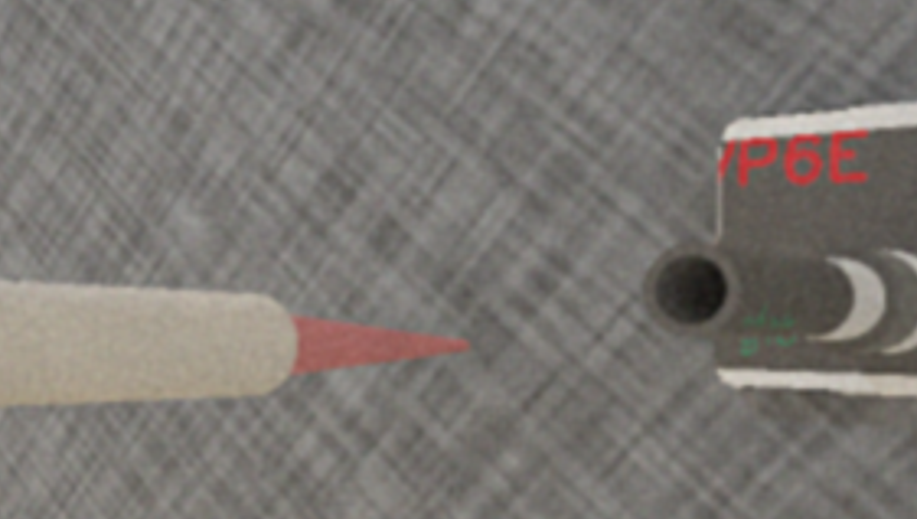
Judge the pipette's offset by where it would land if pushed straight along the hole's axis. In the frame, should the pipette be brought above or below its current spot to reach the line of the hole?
Above

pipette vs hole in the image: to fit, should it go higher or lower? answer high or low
high

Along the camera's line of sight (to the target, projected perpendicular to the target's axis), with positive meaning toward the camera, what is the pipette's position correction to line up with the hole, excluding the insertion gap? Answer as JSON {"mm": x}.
{"mm": 28}

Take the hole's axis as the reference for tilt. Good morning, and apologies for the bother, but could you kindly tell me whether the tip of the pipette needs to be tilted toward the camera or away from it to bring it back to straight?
Toward

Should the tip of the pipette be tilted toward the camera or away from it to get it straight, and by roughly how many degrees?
Toward the camera, 5°
